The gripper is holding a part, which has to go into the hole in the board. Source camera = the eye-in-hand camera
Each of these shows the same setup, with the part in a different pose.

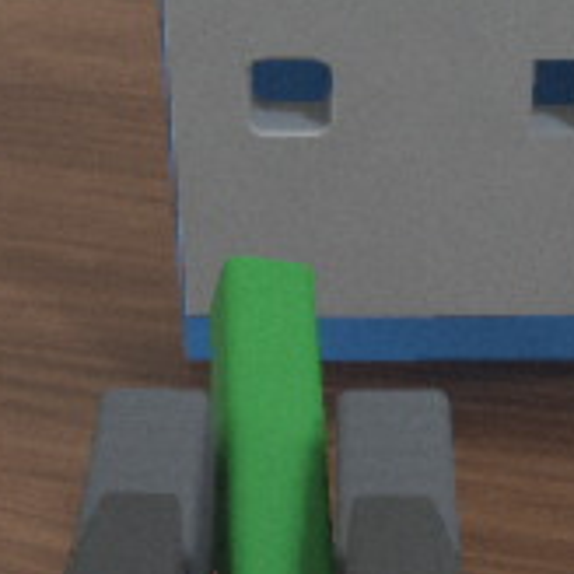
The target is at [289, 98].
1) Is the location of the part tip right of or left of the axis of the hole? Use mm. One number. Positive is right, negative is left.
-1.6
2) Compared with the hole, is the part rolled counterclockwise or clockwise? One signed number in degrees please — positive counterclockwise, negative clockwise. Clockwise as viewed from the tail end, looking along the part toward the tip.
-14
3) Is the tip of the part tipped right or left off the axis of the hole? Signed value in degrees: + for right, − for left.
-5
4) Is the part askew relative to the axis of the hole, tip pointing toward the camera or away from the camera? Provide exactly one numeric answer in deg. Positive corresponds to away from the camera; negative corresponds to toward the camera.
-7
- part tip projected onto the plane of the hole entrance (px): [275, 100]
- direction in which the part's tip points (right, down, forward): [-0.07, -0.65, 0.76]

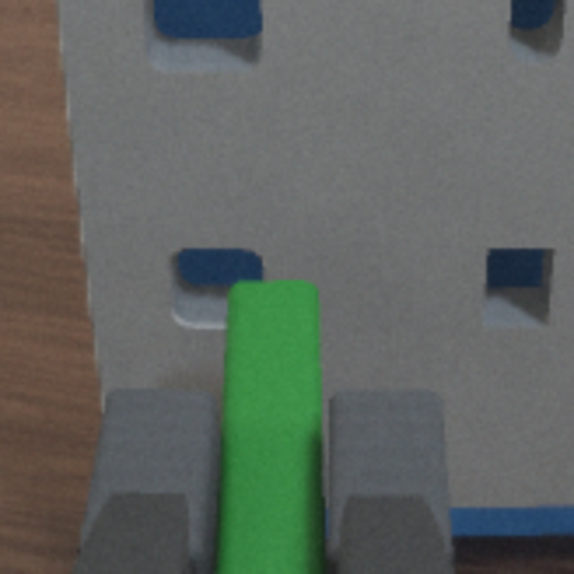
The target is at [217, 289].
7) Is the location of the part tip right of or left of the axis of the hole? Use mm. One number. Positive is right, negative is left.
6.1
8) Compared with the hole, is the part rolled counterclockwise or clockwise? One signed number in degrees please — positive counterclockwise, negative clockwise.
0
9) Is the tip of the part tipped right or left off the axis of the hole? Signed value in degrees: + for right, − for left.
-2
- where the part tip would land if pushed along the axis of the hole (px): [278, 256]
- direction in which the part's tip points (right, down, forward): [-0.03, -0.53, 0.85]

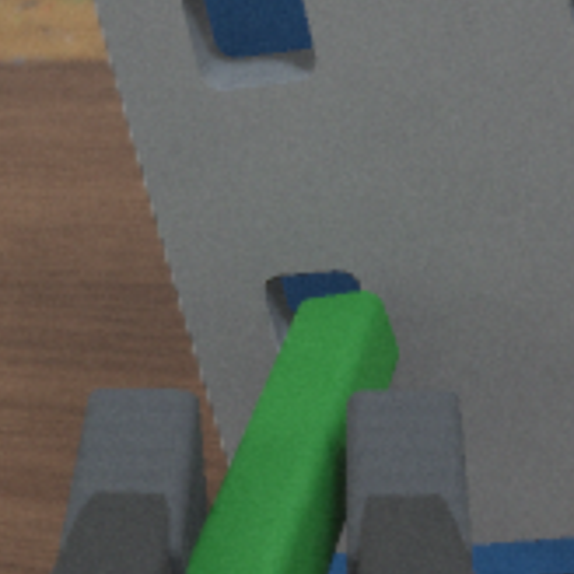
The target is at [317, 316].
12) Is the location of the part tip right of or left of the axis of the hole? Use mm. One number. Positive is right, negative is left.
3.4
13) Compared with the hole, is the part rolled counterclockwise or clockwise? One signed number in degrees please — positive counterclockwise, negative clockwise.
7
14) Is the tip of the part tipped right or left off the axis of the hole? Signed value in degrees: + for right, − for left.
5
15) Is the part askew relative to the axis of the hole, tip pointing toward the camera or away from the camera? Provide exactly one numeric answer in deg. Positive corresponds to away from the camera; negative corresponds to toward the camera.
0
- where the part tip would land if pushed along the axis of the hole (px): [352, 314]
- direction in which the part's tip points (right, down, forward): [0.21, -0.46, 0.86]

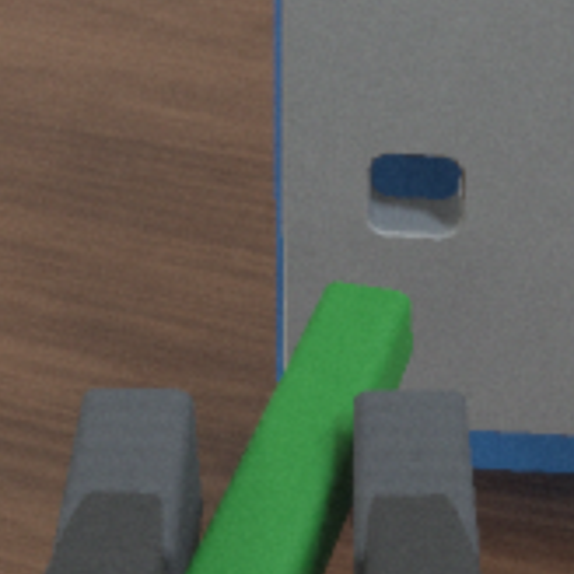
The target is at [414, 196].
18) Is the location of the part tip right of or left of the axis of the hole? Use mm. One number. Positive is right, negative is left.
-3.6
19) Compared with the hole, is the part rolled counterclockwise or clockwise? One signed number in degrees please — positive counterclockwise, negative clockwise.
3
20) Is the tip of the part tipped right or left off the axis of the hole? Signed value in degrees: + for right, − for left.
11
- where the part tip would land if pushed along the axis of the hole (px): [378, 222]
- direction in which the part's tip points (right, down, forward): [0.27, -0.51, 0.82]

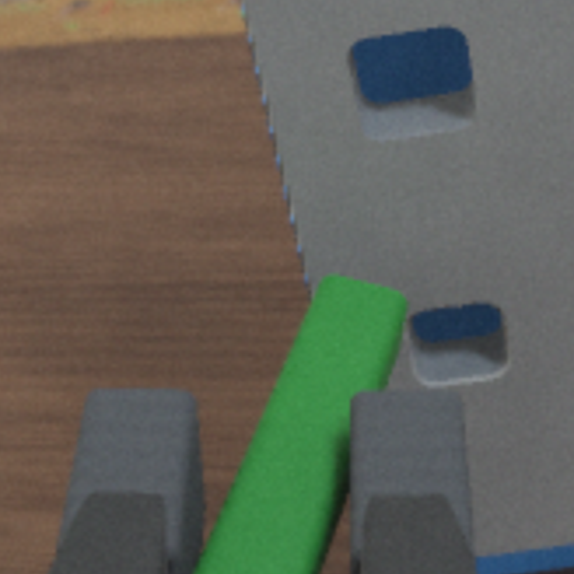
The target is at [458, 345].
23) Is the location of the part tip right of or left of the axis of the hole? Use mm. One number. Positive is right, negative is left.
-9.9
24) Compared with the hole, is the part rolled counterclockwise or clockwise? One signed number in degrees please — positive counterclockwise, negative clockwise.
-17
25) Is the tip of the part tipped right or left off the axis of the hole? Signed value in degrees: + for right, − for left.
14
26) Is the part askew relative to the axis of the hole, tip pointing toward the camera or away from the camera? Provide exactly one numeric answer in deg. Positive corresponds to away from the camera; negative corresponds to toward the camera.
-1
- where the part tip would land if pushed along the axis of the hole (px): [359, 278]
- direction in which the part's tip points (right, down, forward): [0.24, -0.54, 0.81]

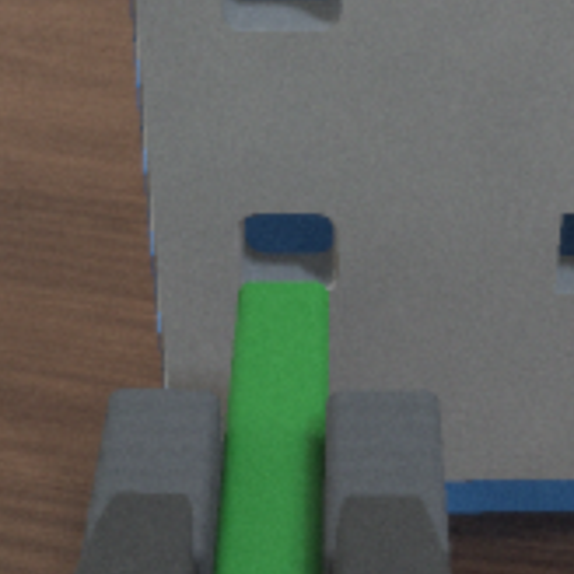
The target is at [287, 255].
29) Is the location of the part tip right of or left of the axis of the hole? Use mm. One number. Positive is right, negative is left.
0.0
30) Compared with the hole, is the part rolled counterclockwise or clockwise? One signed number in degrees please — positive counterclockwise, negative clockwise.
0
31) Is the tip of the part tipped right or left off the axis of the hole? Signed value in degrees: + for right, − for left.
0
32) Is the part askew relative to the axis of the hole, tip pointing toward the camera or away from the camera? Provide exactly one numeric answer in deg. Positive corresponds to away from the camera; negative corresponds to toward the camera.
0
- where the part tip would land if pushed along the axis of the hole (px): [287, 255]
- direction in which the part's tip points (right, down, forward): [0.00, -0.53, 0.85]
